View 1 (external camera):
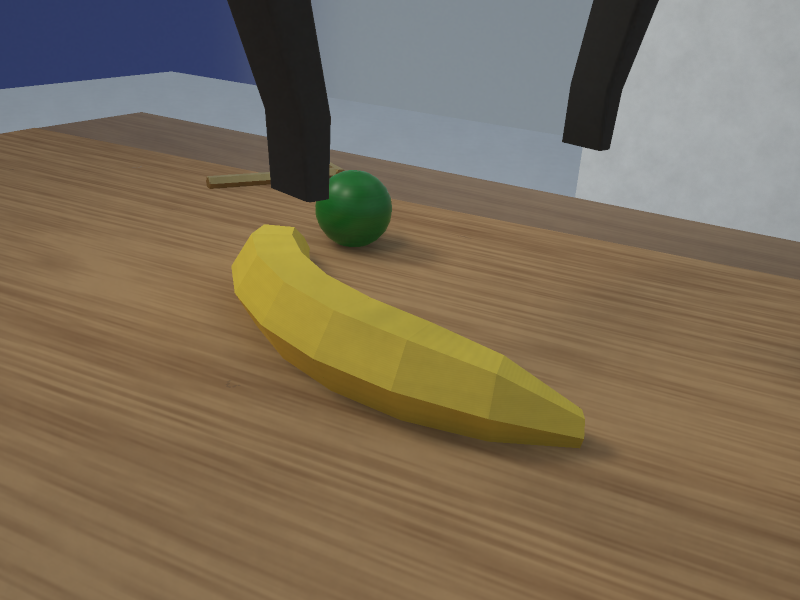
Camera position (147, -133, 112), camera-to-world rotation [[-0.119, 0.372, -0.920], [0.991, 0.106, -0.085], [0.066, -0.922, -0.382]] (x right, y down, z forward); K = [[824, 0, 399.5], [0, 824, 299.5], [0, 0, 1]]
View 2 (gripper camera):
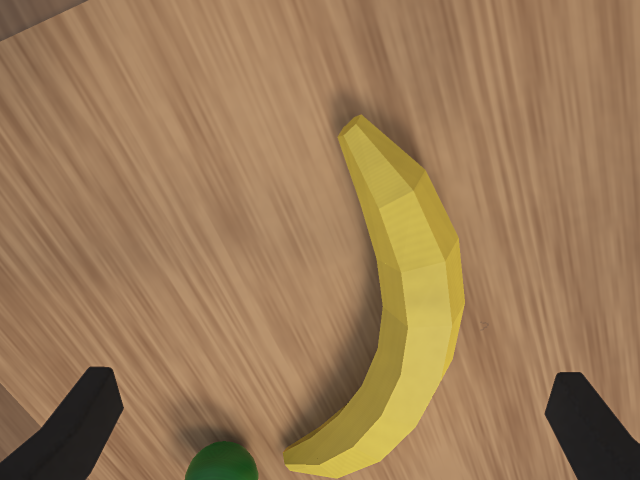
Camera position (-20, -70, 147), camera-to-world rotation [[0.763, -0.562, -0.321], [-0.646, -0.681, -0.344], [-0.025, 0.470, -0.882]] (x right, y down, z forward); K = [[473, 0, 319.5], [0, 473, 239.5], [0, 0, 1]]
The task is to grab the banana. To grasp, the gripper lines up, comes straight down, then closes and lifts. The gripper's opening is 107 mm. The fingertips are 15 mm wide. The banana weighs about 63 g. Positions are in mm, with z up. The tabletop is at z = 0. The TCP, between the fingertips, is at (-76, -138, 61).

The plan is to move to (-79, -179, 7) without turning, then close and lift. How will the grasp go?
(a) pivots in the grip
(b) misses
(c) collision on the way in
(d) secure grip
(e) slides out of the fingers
d

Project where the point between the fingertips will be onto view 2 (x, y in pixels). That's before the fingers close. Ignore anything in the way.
(395, 349)
